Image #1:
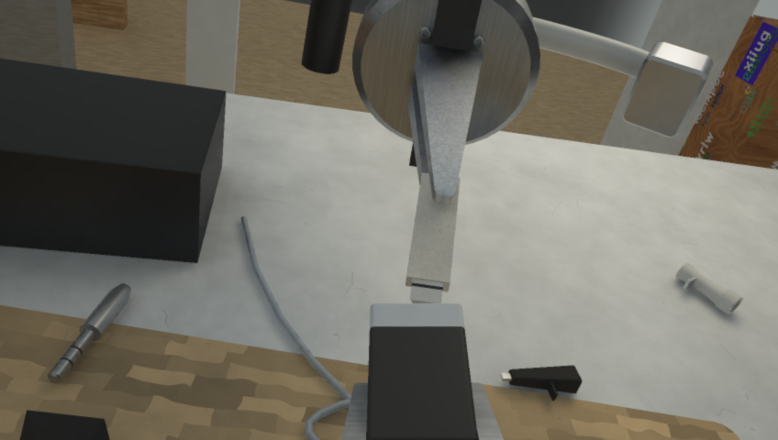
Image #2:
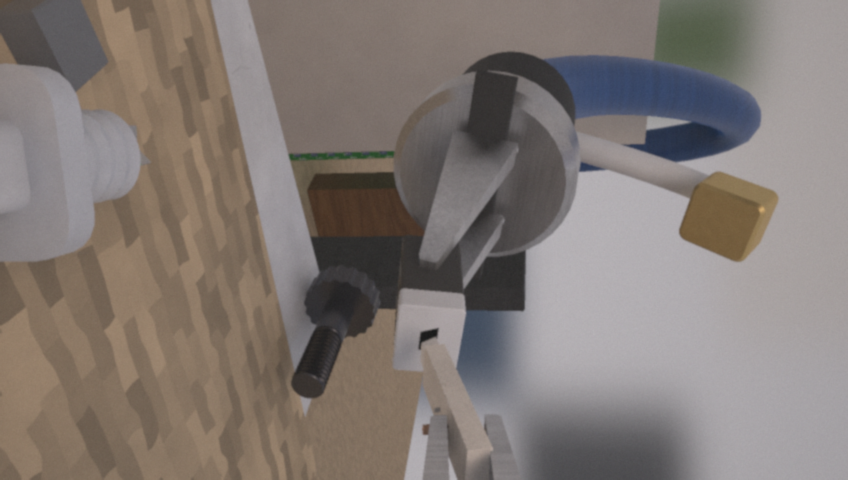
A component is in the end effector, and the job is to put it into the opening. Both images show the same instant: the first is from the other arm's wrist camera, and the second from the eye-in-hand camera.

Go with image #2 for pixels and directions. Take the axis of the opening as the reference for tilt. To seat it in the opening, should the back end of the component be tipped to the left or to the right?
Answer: left

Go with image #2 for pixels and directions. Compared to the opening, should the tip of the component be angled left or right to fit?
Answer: Right.

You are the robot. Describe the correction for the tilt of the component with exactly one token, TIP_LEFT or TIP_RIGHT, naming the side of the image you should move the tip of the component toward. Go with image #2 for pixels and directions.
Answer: TIP_RIGHT

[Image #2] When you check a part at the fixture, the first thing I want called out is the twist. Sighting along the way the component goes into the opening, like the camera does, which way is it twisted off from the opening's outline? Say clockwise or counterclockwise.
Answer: counterclockwise

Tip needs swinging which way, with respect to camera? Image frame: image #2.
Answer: Toward the camera.

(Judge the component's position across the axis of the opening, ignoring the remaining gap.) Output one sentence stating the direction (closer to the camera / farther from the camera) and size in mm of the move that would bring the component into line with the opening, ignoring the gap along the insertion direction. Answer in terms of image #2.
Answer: Move it 3 mm farther from the camera.

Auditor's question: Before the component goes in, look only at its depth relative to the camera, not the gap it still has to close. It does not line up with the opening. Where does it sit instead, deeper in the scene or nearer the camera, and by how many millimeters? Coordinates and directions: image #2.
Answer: Nearer the camera, 3 mm
